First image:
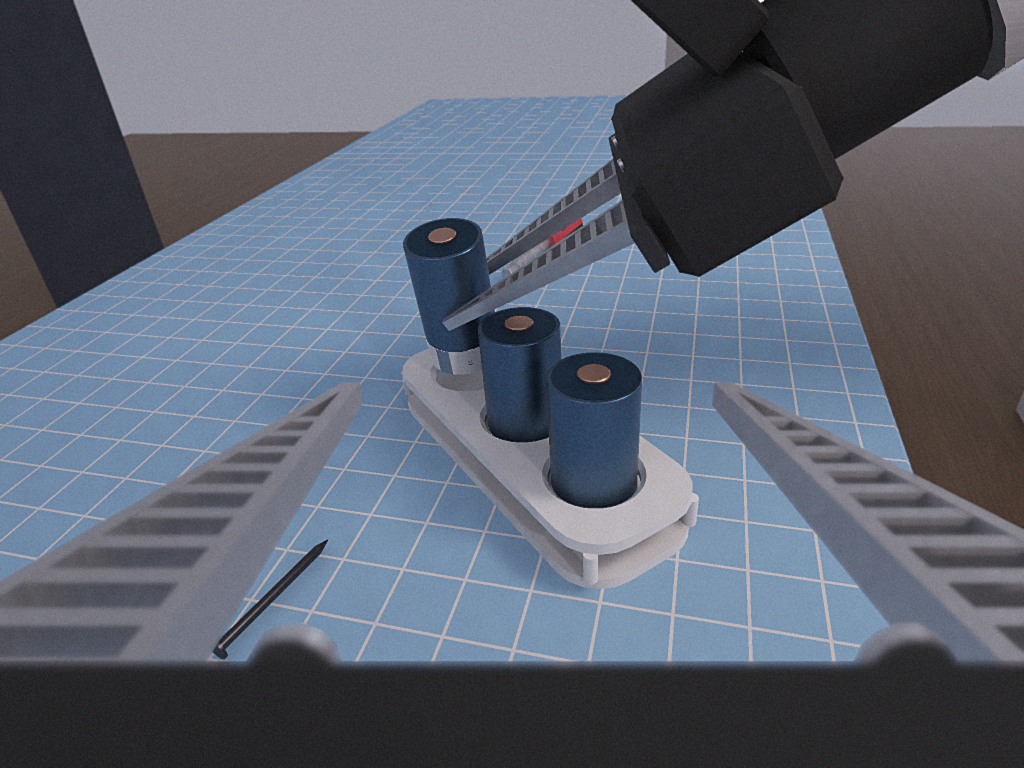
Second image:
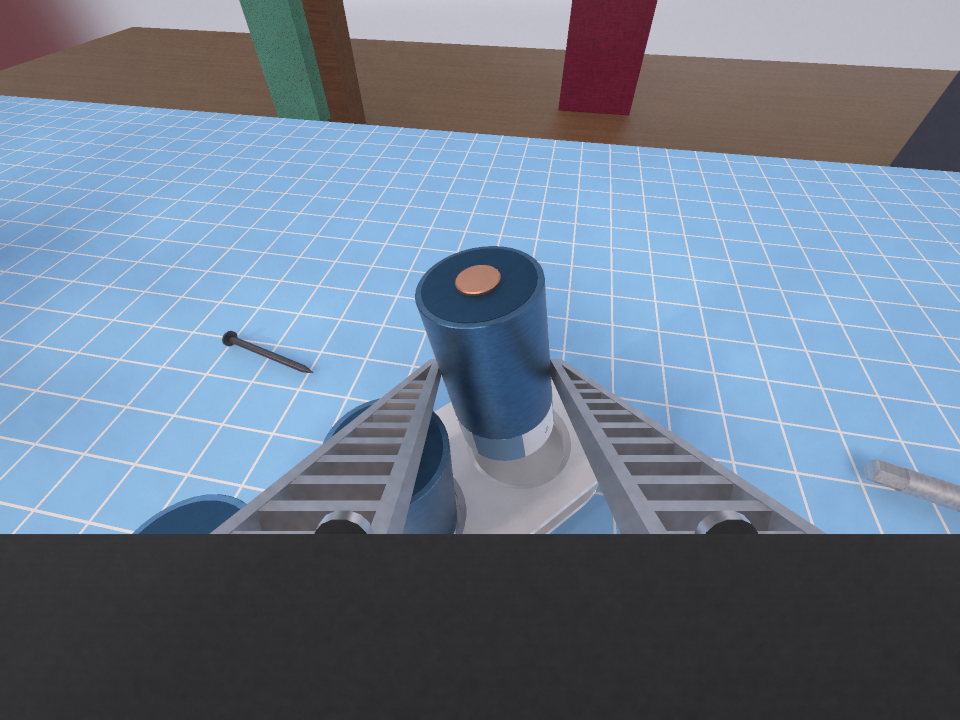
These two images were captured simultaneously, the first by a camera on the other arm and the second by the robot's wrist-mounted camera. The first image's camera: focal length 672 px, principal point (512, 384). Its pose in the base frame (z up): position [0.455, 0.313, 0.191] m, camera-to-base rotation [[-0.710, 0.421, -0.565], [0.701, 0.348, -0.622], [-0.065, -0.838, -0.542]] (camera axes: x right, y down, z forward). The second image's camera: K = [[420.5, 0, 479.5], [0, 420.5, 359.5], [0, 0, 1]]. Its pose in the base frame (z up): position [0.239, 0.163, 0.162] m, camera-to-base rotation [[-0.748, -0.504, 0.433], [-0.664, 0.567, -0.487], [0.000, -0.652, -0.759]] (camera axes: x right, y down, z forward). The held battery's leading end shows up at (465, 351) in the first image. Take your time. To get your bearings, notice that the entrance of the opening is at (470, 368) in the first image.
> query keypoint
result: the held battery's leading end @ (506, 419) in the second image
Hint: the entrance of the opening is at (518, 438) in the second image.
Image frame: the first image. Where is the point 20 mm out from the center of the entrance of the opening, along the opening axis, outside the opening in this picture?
(466, 332)
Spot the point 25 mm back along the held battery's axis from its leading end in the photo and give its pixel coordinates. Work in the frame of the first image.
(456, 308)
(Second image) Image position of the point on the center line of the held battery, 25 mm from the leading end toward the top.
(497, 374)
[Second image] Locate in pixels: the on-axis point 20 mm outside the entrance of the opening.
(522, 409)
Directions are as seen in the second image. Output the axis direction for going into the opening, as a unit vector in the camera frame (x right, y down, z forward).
[0.00, 0.65, 0.76]
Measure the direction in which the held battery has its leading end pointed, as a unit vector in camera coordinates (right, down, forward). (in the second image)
[0.16, 0.67, 0.72]
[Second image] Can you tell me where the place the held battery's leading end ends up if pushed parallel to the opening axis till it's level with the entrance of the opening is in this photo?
(505, 437)
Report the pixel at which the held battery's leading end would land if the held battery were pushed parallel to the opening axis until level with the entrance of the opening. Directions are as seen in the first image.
(468, 374)
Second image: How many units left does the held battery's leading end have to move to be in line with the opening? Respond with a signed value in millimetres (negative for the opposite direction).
-4.9
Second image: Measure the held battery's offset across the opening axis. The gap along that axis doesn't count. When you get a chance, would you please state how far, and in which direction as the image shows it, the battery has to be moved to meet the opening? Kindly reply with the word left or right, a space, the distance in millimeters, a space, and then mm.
right 4.9 mm
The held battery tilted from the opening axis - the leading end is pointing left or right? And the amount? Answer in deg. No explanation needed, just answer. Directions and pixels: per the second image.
9.6° right
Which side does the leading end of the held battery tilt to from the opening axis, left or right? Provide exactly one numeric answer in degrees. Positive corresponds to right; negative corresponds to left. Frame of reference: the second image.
9.6
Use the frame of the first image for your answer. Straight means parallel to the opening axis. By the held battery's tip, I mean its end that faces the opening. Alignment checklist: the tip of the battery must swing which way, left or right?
left
